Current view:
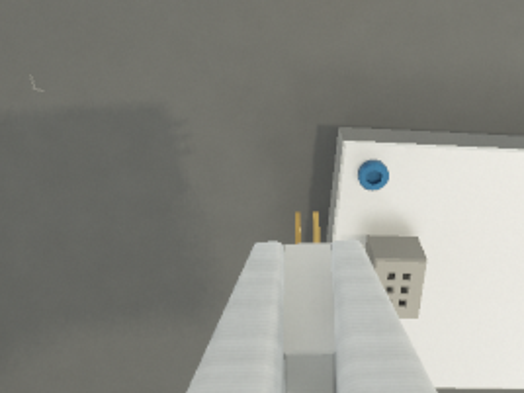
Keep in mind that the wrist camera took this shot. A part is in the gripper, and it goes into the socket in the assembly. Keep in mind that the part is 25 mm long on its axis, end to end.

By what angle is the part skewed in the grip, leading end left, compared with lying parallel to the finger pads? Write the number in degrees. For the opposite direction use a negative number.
0
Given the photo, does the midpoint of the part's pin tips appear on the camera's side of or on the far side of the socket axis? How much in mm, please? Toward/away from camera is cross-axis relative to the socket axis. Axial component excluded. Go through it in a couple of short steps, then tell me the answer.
Leading end at x=307, y=227, socket at x=397, y=290
Gap along the axis ≈ 15.9 mm
Pushed straight in, it lands at x=297, y=179
Its miss has a component of 133.3 px towards the camera
Scale that way ≈ 5.44 px/mm
Offset = 133.3 / 5.44 = 24.5 mm
=> 24.5 mm to the camera's side
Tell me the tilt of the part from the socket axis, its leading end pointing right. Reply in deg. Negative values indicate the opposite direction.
+8
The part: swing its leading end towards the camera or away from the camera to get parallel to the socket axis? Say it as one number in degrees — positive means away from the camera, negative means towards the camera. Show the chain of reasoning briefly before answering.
Leading end at x=307, y=227
20 mm back along its center line: x=309, y=340
If it were straight, that would be at x=322, y=305
The difference has a component of 34.8 px away from the camera
At about 6.92 px/mm, that's 34.8 / 6.92 = 5.0 mm
Its back end leans asin(5.0 / 20) = 14° that way, so its leading end points towards the camera
=> +14
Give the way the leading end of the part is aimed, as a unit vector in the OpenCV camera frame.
[-0.03, -0.60, 0.80]
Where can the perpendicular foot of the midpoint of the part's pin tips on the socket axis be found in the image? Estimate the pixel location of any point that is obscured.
x=416, y=346
